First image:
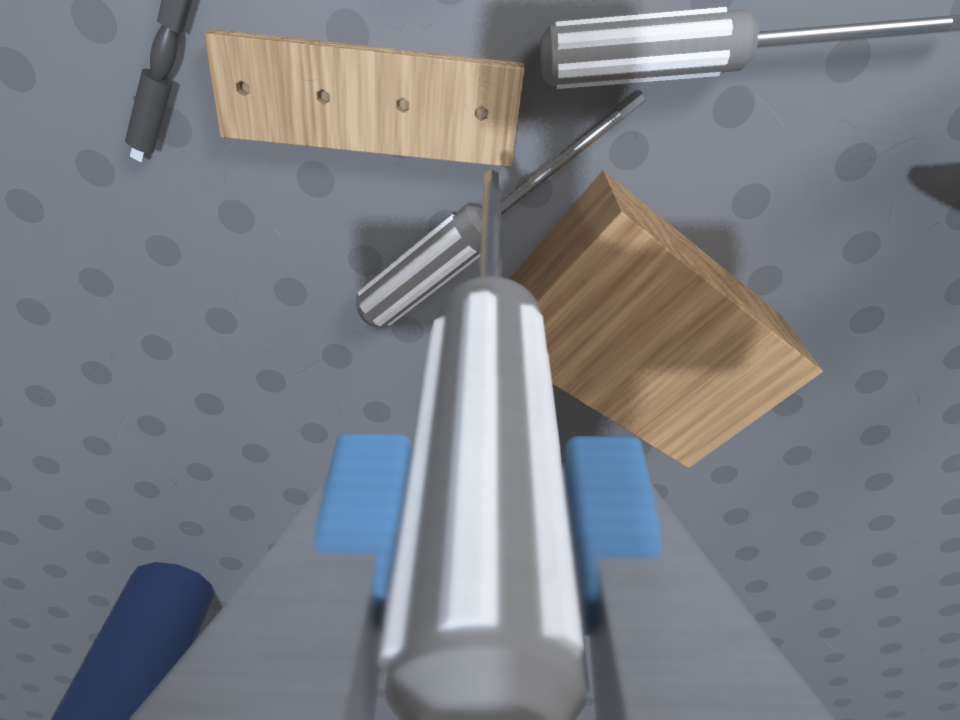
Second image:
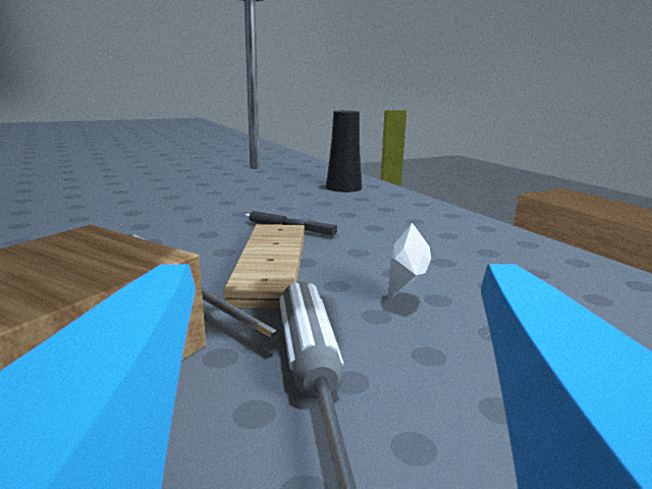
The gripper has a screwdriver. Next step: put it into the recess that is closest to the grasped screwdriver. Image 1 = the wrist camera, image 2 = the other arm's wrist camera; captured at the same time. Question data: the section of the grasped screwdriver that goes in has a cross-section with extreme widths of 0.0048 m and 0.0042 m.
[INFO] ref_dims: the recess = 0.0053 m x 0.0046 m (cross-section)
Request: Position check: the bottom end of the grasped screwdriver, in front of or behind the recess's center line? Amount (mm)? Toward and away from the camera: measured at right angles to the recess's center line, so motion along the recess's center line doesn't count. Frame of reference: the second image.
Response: in front, 4 mm
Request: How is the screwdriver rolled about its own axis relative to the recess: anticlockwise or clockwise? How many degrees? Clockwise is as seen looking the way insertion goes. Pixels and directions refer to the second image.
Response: anticlockwise, 9°
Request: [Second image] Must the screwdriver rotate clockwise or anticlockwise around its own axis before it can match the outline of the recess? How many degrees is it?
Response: clockwise, 9°
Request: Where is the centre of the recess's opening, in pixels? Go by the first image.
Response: (481, 114)
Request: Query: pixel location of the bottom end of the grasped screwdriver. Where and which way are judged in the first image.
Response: (491, 177)
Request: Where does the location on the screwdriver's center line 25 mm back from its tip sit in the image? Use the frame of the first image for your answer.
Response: (491, 210)
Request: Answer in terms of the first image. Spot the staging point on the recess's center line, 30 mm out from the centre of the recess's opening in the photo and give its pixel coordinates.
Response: (479, 137)
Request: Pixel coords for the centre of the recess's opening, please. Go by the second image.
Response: (263, 279)
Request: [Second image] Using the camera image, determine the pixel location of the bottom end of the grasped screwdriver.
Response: (254, 168)
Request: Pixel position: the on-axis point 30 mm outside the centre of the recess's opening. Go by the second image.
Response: (261, 226)
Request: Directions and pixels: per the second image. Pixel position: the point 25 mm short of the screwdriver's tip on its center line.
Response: (253, 116)
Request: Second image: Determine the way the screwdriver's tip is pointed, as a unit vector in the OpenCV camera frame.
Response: [-0.02, 0.94, 0.34]
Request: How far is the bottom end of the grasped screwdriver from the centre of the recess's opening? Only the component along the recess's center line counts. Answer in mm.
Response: 61 mm
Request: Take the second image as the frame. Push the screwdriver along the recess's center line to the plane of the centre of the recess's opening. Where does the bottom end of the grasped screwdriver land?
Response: (258, 283)
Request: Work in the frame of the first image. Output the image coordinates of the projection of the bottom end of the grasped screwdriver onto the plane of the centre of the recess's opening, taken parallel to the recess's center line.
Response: (492, 120)
